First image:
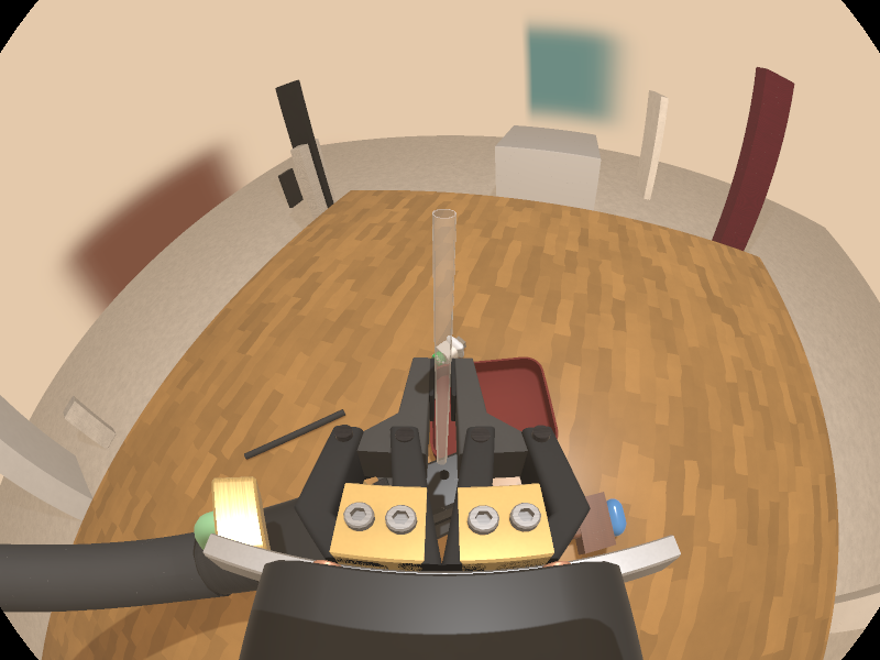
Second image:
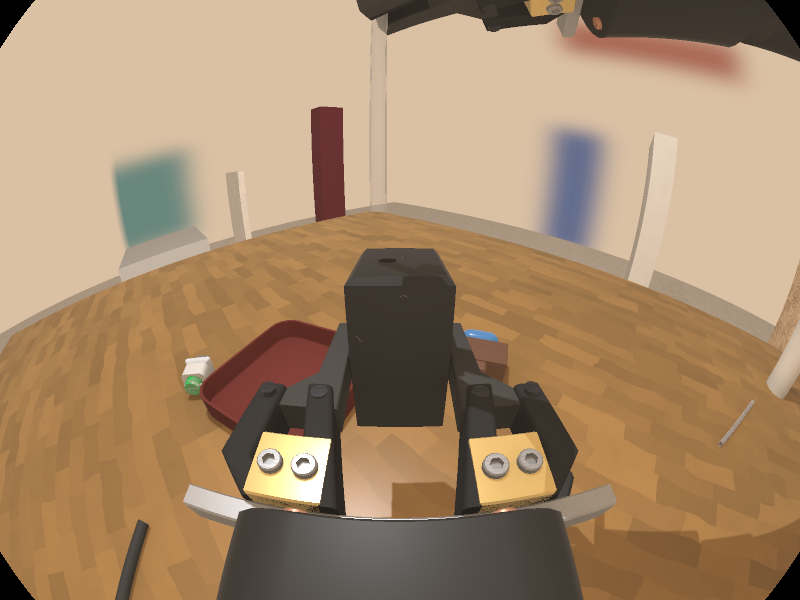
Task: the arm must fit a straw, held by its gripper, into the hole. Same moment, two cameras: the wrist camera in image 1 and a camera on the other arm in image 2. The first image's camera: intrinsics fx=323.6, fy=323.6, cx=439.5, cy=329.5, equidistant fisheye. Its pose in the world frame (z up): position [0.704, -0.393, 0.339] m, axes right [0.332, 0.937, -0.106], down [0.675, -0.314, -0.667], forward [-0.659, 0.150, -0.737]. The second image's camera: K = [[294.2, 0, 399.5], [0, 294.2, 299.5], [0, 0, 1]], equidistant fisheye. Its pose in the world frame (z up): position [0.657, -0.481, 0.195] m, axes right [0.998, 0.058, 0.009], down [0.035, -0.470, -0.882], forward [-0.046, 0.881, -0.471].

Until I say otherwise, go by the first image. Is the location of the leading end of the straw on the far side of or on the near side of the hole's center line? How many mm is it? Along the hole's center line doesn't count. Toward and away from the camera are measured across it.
Far side, 2.4 mm

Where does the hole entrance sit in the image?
(444, 474)

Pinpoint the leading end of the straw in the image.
(441, 460)

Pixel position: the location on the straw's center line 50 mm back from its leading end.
(442, 411)

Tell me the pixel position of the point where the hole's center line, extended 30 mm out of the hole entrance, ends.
(444, 454)

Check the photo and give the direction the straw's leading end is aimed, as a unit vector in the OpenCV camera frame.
[0.00, 0.71, 0.70]

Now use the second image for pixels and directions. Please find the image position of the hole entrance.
(387, 260)

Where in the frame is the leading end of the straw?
(378, 211)

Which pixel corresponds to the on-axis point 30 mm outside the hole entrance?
(386, 168)

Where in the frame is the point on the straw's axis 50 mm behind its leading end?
(378, 63)

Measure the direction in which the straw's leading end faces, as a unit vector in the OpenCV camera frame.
[0.00, 0.93, 0.36]

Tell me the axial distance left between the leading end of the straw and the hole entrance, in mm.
16.2 mm

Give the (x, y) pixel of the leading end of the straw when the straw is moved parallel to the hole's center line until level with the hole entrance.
(379, 260)

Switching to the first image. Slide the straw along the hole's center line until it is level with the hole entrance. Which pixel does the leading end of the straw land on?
(441, 470)
